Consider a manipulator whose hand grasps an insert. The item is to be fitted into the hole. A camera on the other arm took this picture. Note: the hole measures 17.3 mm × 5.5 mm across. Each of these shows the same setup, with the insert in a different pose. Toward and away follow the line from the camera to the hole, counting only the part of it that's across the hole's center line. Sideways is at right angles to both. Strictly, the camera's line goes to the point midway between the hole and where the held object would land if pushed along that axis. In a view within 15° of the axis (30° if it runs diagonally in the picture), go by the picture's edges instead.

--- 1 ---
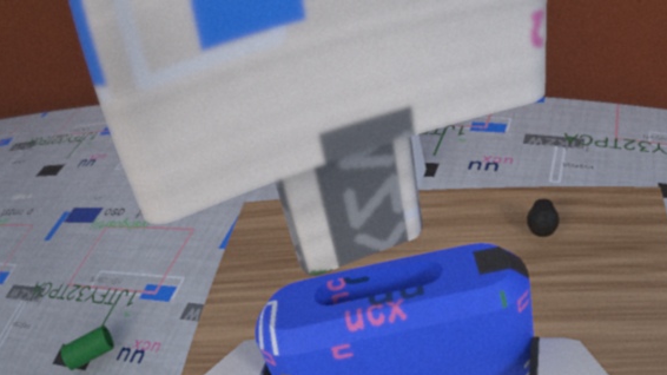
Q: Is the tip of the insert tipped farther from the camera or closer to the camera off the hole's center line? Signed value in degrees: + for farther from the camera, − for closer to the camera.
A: +4.0
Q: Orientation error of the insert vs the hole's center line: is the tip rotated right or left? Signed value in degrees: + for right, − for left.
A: -1.6
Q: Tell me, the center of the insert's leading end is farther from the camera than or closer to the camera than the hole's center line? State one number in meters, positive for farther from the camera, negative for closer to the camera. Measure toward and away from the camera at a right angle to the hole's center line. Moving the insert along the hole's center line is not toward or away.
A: -0.0047
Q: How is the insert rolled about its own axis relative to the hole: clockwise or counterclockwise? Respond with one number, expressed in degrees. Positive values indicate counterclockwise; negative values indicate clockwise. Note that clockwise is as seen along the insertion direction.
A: +17.0
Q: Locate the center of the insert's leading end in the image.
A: (363, 249)

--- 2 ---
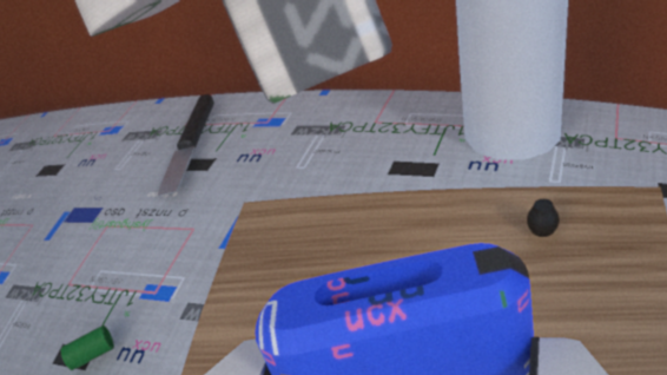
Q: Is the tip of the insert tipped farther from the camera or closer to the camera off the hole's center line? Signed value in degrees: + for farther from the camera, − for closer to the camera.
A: -10.4
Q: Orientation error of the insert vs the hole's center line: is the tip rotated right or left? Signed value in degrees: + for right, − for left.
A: +11.5
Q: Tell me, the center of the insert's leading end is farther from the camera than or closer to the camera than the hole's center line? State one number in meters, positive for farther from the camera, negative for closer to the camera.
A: 0.0000
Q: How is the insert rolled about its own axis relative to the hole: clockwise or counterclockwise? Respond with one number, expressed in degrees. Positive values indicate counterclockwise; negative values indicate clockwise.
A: -10.2
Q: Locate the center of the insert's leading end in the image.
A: (329, 76)
